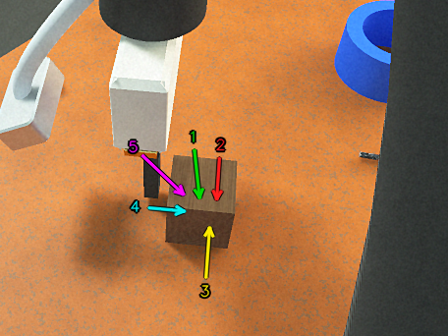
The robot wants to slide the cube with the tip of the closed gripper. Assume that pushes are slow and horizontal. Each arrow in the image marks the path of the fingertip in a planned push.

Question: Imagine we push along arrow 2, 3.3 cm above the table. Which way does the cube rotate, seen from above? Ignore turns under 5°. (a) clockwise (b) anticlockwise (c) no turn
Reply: a
